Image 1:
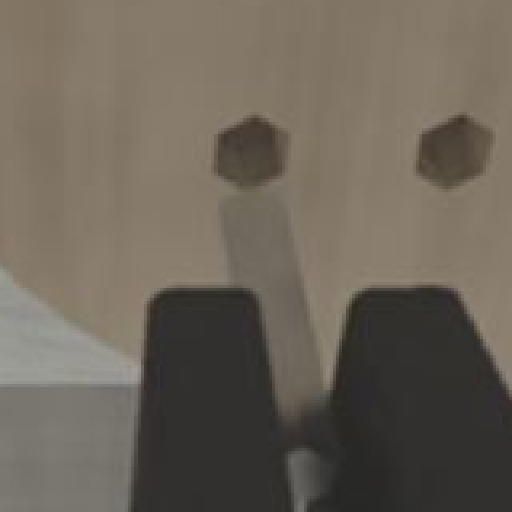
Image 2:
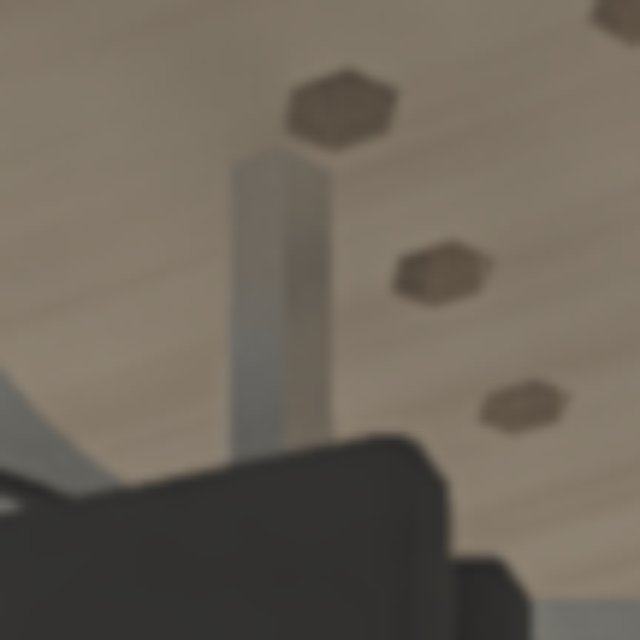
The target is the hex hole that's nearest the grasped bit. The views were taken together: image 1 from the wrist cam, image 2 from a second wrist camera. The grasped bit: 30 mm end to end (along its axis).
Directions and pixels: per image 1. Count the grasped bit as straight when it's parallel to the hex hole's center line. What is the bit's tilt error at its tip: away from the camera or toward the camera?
The tip is off by 6° toward the camera.
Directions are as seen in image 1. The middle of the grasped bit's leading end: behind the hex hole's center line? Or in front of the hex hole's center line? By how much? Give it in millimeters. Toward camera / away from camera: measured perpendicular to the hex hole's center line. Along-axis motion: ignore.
behind, 4 mm
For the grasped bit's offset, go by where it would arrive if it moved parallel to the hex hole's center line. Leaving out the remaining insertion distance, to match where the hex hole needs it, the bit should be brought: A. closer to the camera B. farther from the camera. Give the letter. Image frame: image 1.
A
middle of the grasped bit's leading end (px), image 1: [248, 215]
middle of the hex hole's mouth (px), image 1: [251, 154]
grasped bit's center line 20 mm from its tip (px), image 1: [278, 375]
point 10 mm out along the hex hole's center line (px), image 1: [266, 211]
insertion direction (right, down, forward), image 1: [0.01, -0.64, 0.77]
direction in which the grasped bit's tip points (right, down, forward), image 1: [0.00, -0.72, 0.69]
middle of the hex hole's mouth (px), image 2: [340, 111]
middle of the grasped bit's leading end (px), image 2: [279, 178]
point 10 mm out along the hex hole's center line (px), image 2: [359, 256]
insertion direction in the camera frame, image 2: [-0.10, -0.89, 0.44]
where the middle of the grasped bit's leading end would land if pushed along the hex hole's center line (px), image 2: [274, 132]
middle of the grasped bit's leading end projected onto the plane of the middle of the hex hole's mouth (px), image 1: [244, 197]
